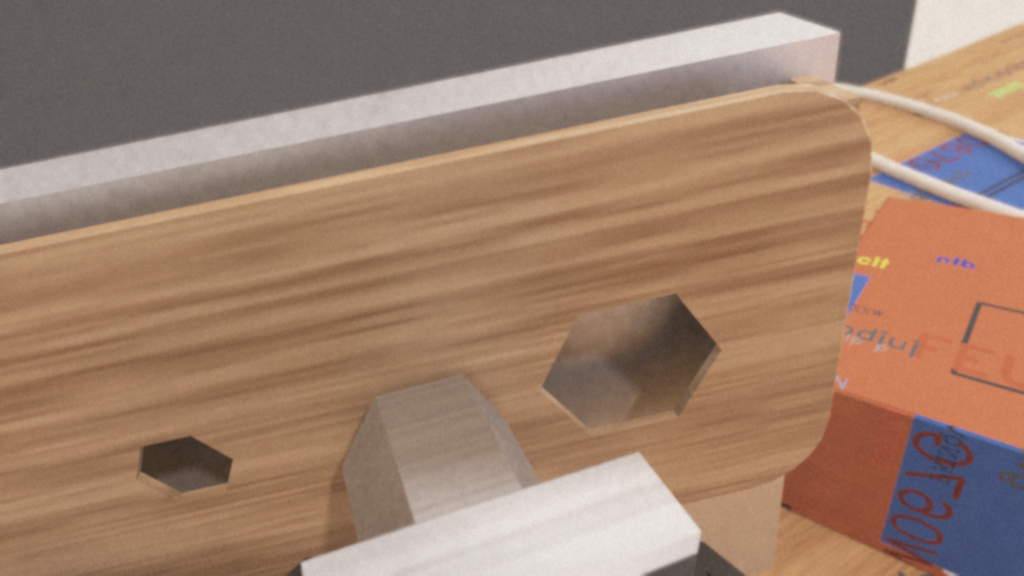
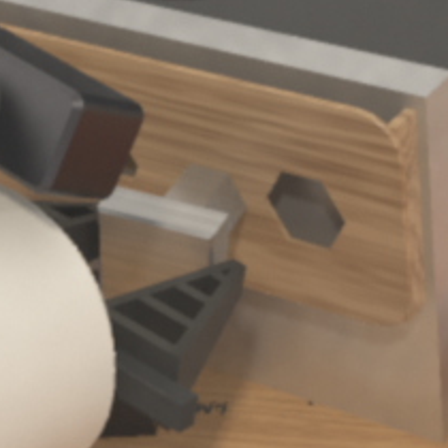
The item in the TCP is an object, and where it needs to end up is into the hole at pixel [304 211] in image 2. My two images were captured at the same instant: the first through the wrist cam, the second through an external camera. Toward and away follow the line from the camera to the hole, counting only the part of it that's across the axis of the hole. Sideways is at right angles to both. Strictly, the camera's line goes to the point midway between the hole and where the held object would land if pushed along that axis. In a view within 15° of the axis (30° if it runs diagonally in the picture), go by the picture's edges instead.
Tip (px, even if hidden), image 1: [425, 438]
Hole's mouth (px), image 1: [631, 370]
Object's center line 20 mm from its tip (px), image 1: [471, 557]
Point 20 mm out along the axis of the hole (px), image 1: [685, 481]
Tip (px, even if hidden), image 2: [209, 196]
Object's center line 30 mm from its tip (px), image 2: [165, 256]
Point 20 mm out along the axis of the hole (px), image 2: [263, 249]
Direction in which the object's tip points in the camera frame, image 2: [0.25, -0.53, 0.81]
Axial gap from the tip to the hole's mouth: 2.5 mm
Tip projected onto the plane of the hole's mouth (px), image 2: [214, 192]
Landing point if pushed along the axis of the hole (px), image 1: [424, 425]
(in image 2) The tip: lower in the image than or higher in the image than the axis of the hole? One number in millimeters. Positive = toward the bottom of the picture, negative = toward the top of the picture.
-20.3
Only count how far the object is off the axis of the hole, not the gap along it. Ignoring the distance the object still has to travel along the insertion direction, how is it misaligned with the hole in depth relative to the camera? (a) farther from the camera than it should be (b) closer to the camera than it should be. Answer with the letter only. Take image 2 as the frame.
a
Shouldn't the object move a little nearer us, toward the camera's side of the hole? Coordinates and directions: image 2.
Yes
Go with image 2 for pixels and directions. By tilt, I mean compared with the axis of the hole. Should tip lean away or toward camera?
toward
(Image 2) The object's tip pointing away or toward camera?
away
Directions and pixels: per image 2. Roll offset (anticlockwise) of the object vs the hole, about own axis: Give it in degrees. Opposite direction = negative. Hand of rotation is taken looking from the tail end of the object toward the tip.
-8
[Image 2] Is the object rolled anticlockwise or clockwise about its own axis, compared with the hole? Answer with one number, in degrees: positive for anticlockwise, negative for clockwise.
-8
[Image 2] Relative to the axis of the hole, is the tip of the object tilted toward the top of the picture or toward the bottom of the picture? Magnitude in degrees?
Up, 9°
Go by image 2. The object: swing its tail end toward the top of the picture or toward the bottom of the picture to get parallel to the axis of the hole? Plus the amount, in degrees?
Up, 9°
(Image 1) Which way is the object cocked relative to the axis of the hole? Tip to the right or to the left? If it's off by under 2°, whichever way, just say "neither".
Left
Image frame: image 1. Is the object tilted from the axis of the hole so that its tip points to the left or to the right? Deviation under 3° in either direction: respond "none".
Left
